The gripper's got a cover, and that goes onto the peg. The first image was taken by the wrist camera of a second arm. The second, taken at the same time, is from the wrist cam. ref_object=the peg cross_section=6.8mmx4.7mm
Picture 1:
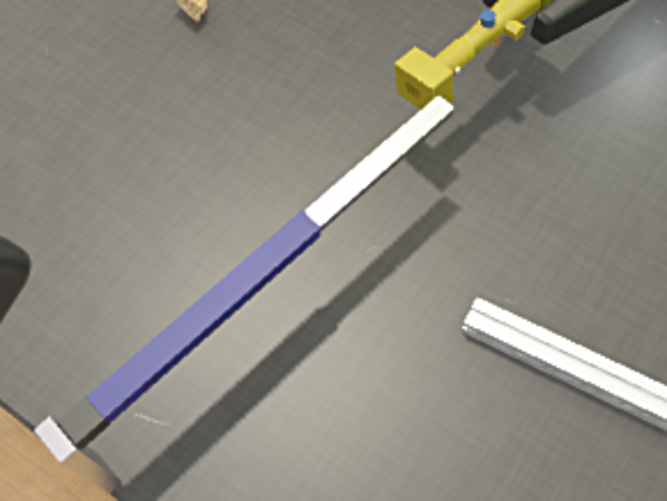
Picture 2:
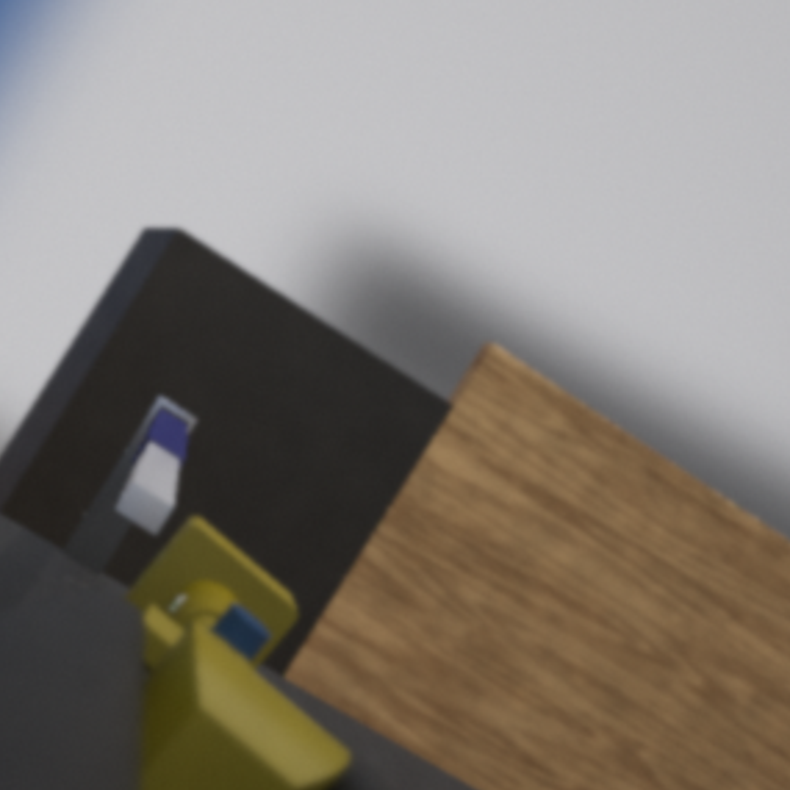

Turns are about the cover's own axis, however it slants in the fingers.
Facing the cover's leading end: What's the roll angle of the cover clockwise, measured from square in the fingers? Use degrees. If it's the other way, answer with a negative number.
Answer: -8

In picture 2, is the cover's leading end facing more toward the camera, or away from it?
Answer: Away

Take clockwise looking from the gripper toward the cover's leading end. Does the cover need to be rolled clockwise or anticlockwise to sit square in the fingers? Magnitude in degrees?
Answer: 8° anticlockwise
